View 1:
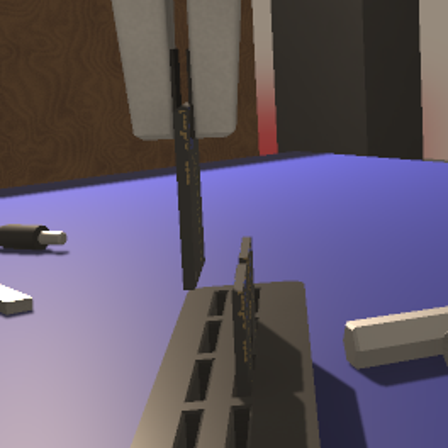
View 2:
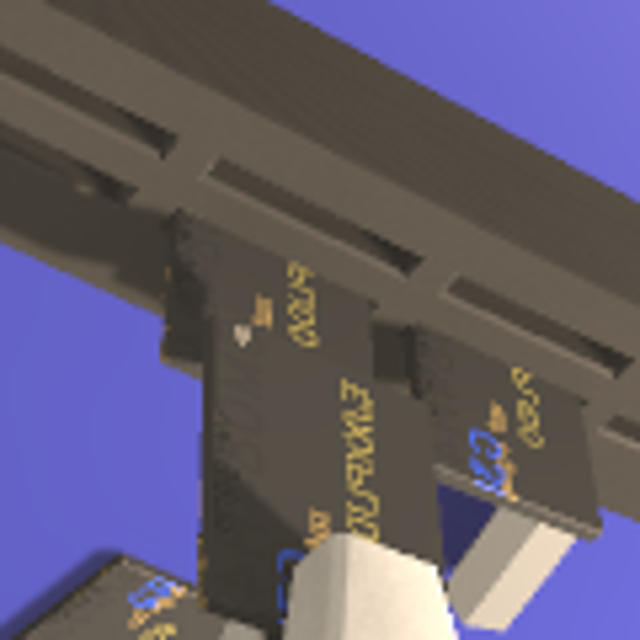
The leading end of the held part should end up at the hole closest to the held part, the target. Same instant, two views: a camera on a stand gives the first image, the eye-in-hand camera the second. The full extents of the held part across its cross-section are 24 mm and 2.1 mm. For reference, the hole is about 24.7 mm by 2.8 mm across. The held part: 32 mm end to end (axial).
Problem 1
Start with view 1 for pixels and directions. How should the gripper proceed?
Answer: It's lined up and straight, so push it straight in.
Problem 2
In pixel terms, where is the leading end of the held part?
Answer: (194, 275)
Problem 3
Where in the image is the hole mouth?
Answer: (200, 379)
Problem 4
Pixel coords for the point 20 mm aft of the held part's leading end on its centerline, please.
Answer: (188, 170)
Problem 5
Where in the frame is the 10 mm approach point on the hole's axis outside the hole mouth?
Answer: (197, 327)
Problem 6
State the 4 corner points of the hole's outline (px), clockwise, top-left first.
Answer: (197, 360), (212, 359), (203, 399), (187, 401)
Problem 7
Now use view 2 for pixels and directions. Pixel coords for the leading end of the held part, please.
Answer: (319, 363)
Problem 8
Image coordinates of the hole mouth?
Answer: (314, 220)
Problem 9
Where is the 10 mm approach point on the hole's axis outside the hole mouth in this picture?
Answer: (317, 288)
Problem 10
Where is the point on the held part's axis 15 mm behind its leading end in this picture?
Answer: (324, 487)
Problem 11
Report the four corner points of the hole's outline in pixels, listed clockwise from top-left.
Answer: (220, 160), (419, 259), (403, 275), (205, 178)
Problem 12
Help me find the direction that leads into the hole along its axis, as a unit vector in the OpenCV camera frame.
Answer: [-0.03, -0.57, 0.82]
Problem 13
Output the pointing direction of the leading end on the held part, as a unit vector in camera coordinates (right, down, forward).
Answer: [-0.03, -0.57, 0.82]
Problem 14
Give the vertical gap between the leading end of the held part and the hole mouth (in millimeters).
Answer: 20
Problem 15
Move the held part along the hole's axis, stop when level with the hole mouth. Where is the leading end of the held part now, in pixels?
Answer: (313, 219)
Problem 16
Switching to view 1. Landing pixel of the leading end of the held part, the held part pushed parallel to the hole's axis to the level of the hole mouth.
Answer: (200, 379)
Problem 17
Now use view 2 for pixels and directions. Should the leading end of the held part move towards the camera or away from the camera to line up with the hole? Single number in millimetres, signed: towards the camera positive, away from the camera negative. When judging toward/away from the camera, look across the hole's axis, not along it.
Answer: 0
